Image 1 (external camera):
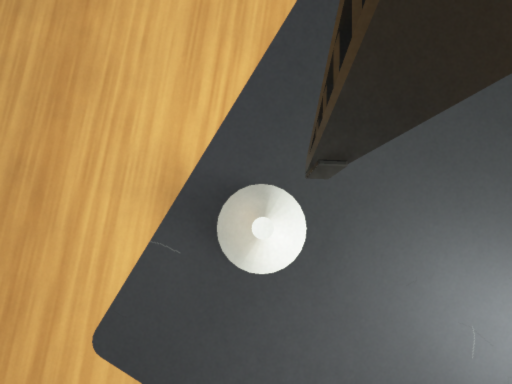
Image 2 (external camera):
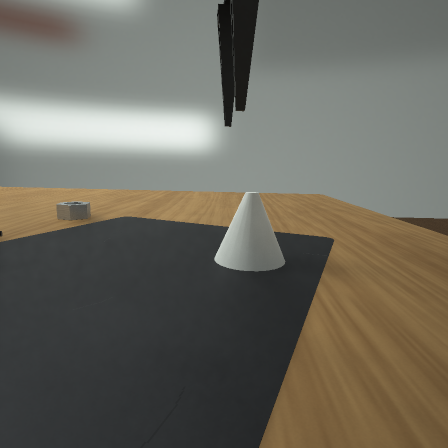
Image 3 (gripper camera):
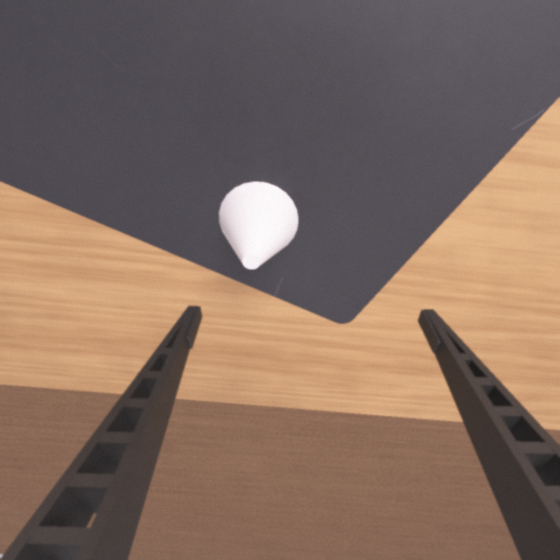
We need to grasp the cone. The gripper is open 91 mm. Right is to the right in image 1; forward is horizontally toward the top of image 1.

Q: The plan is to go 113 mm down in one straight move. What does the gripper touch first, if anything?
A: The cone
